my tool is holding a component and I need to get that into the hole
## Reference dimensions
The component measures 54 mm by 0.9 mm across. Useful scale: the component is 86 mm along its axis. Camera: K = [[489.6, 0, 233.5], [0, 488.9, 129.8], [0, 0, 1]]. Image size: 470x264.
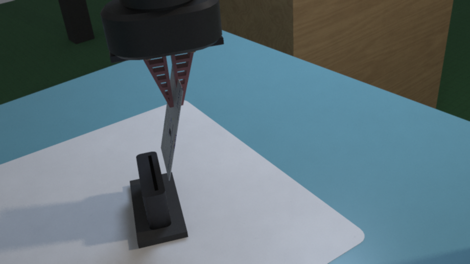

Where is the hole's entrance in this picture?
[152, 172]

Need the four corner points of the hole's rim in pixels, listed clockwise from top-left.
[147, 155], [151, 155], [158, 190], [154, 191]

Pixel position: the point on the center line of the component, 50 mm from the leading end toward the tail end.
[172, 114]

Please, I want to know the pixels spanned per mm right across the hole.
1.1

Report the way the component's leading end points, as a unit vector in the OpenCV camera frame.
[-0.18, 0.87, 0.46]

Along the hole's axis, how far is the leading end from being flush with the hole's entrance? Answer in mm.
7.2 mm

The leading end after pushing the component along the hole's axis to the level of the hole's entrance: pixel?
[166, 169]

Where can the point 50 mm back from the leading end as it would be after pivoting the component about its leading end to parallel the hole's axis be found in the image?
[156, 115]

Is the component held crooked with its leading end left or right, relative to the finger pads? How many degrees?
left, 15°

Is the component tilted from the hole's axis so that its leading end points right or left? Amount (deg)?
left, 15°

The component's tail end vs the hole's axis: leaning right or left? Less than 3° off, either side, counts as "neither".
right

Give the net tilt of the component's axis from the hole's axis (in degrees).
15°
